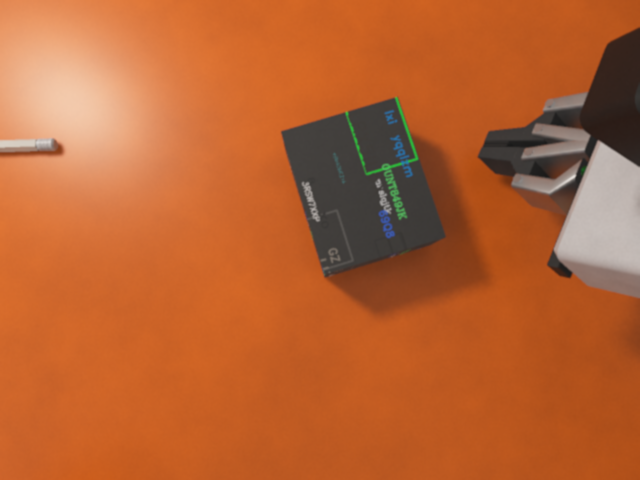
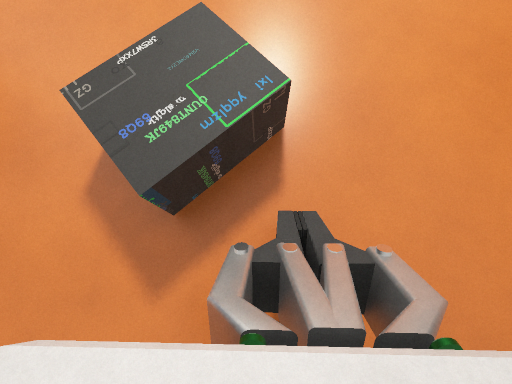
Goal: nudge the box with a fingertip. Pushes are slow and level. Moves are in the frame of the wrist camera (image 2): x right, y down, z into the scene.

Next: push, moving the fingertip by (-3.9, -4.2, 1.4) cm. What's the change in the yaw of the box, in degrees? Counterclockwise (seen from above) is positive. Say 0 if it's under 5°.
0

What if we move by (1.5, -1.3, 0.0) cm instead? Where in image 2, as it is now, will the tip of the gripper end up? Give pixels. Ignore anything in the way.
(328, 202)
